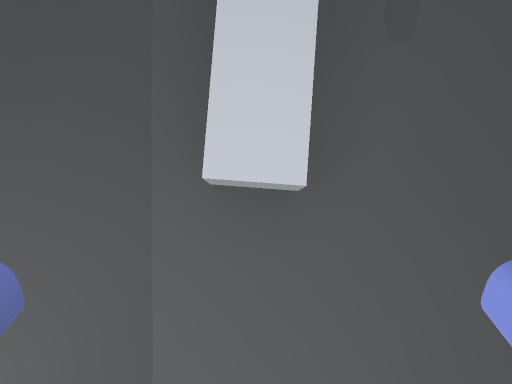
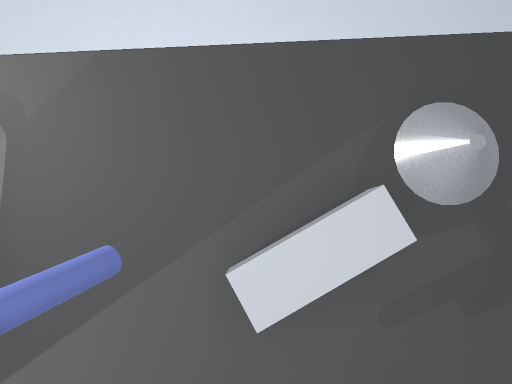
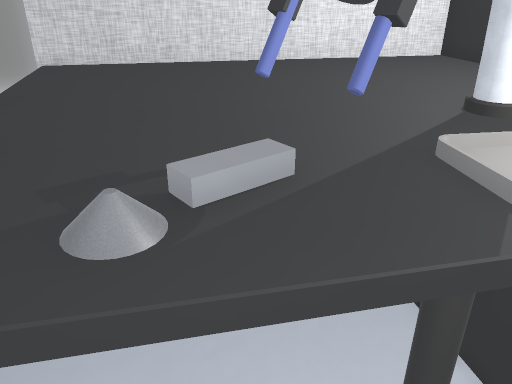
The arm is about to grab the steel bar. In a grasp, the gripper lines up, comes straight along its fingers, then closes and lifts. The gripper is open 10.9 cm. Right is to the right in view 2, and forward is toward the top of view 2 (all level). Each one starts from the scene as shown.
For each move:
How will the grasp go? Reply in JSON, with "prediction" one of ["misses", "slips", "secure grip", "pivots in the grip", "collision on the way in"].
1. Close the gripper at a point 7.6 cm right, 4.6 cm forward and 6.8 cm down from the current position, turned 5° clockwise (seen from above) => {"prediction": "secure grip"}
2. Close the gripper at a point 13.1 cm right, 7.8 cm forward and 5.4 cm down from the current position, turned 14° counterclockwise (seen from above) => {"prediction": "slips"}
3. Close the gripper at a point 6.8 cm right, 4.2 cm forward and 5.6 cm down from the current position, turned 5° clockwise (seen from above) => {"prediction": "slips"}
